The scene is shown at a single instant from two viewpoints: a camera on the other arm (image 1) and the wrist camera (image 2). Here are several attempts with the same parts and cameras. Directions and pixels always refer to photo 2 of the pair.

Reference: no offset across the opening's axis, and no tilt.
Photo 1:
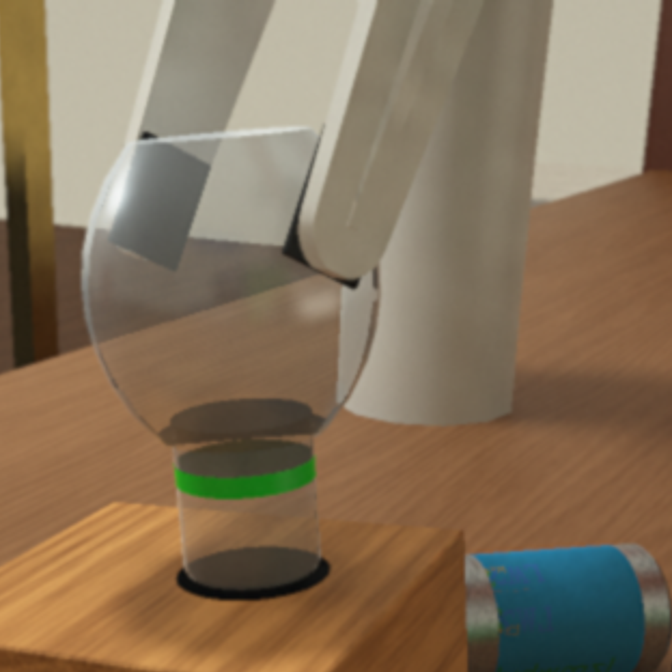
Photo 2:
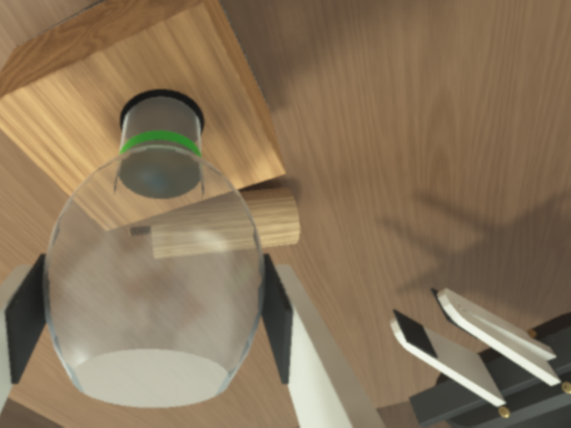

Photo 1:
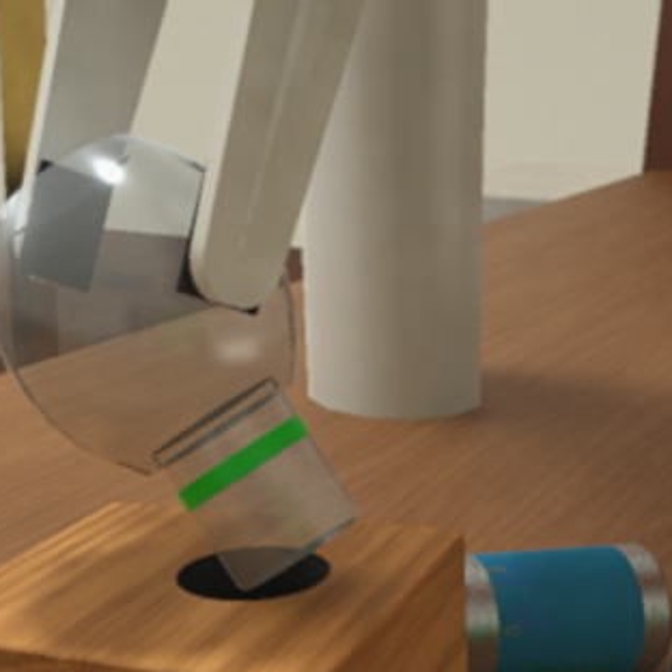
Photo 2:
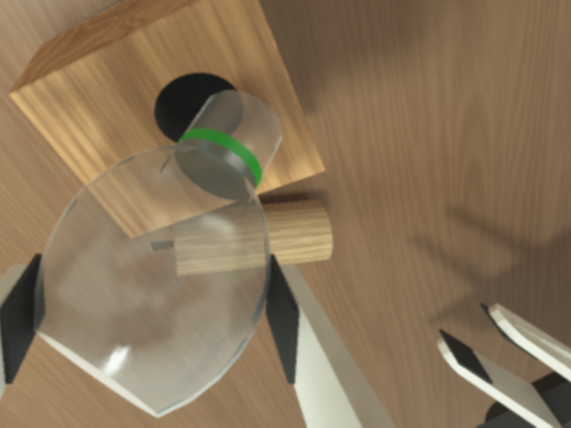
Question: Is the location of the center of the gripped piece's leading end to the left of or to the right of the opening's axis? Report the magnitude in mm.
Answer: 15 mm right

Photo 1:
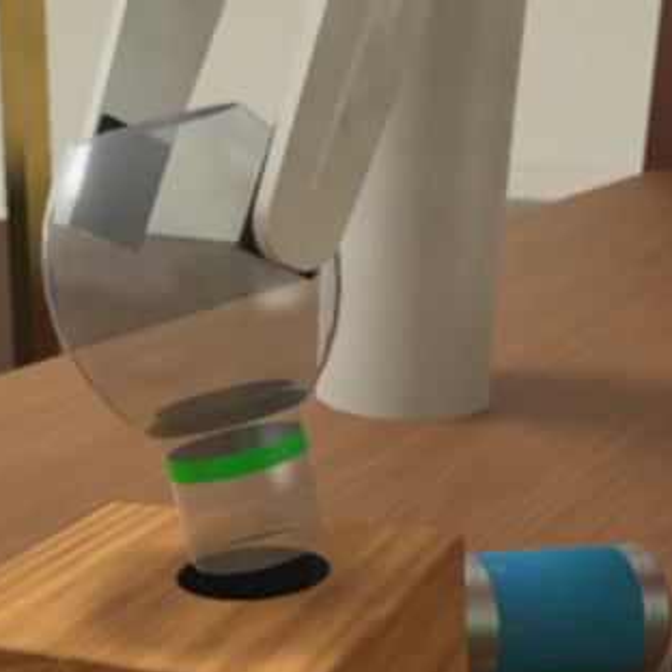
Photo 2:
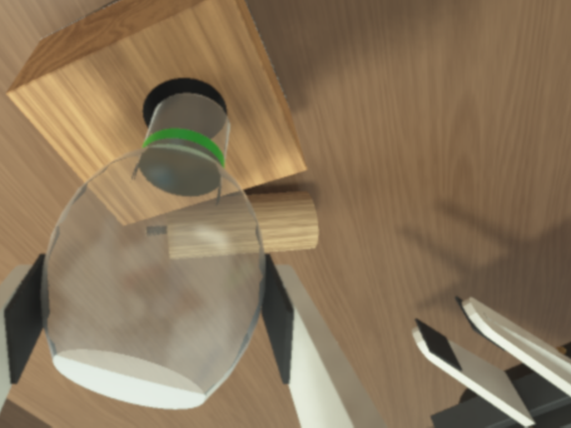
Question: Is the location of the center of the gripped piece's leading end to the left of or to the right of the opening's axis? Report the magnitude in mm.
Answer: 3 mm right
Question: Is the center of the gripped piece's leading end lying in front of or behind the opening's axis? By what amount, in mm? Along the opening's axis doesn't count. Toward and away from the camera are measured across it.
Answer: 0 mm

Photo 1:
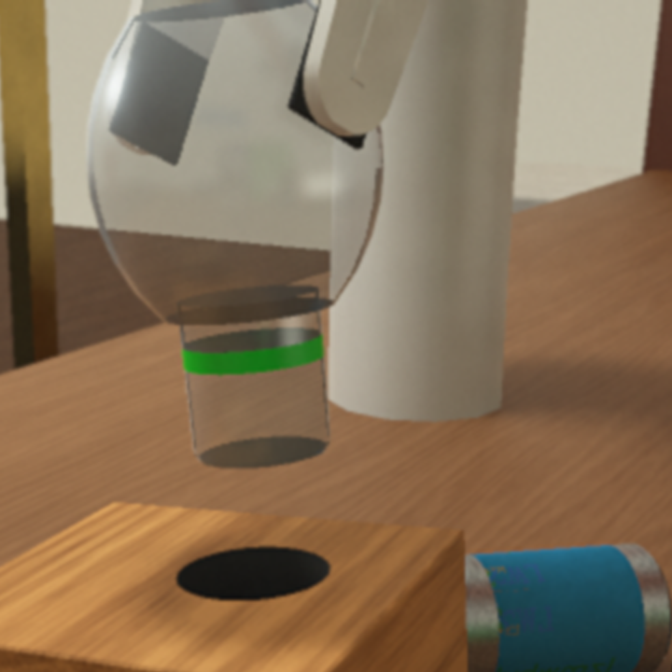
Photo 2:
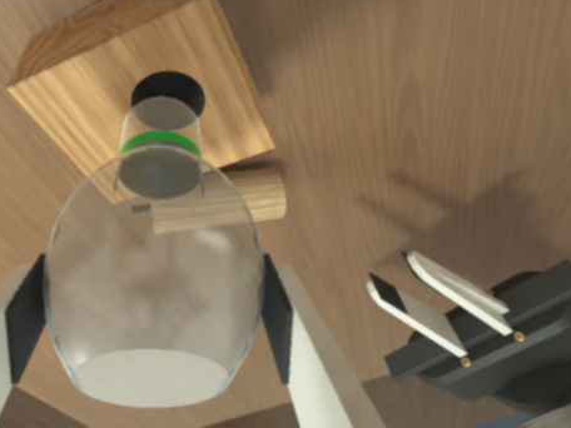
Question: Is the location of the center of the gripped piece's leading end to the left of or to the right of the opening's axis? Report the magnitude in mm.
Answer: 3 mm left
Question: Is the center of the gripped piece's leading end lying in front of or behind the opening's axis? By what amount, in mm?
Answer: 7 mm in front

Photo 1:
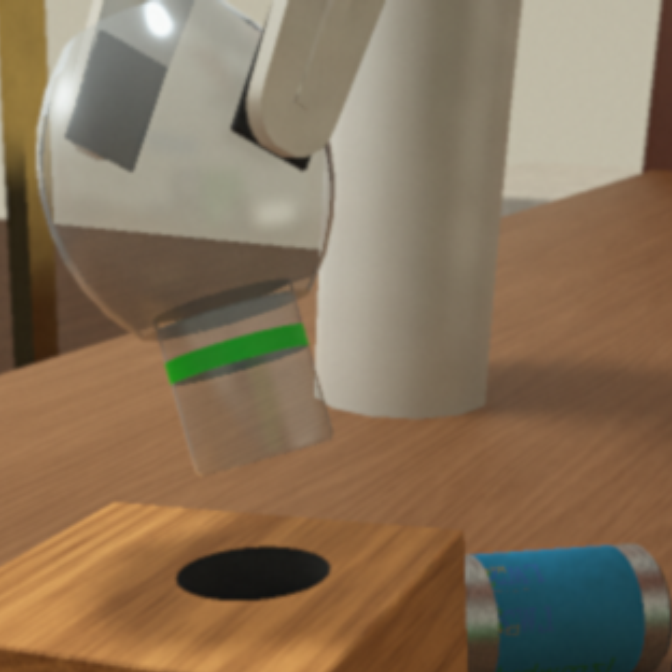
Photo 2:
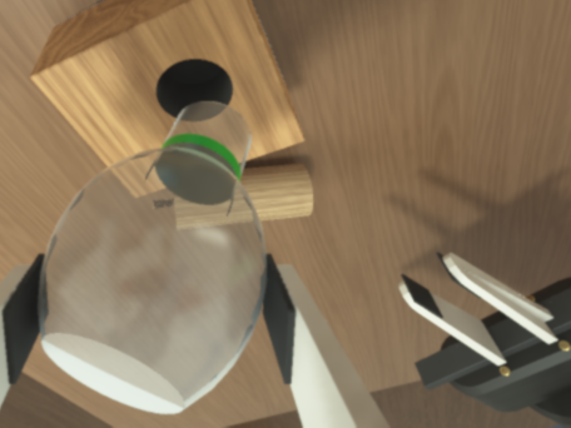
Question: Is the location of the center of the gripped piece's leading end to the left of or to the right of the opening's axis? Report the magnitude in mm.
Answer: 6 mm right
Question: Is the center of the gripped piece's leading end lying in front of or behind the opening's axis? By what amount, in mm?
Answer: 0 mm
